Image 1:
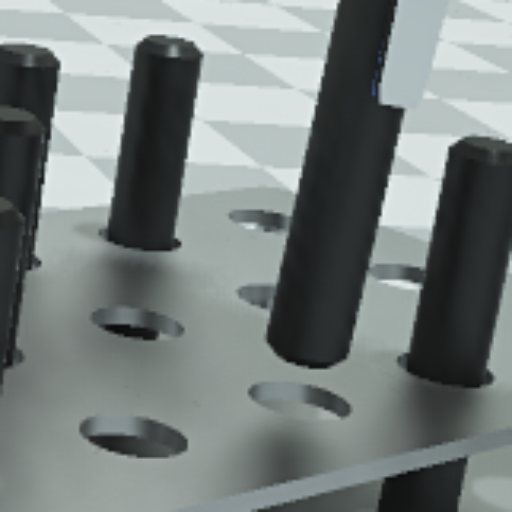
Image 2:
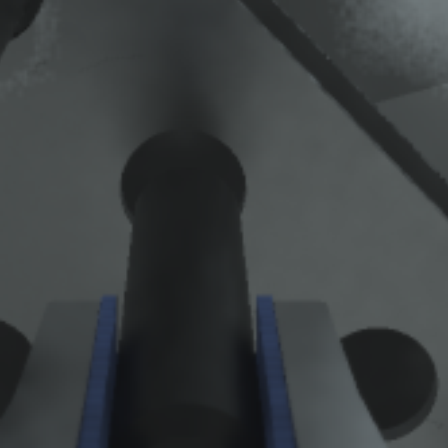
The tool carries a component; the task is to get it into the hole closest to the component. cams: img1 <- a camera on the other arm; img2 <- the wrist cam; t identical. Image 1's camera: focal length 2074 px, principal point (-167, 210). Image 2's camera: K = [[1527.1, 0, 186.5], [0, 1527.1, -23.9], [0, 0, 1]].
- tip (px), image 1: (304, 357)
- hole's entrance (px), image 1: (299, 400)
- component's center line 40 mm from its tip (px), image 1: (381, 12)
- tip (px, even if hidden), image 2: (186, 214)
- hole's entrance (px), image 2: (183, 189)
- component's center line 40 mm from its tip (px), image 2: (186, 410)
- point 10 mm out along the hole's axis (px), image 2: (182, 228)
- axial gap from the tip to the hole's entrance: 5.3 mm
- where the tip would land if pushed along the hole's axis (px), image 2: (187, 194)
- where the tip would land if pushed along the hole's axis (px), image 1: (296, 400)
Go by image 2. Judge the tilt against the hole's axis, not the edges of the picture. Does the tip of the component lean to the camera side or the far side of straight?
It leans to the far side, by 2°.
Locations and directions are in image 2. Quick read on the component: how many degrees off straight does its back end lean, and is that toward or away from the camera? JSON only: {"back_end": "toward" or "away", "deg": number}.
{"back_end": "toward", "deg": 2}
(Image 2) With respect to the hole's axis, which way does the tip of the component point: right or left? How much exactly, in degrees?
0°
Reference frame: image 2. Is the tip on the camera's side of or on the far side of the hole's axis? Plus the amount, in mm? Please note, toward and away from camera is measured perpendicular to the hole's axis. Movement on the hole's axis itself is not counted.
far side, 0.4 mm
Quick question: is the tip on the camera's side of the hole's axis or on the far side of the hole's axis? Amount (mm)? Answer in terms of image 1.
camera's side, 0.4 mm
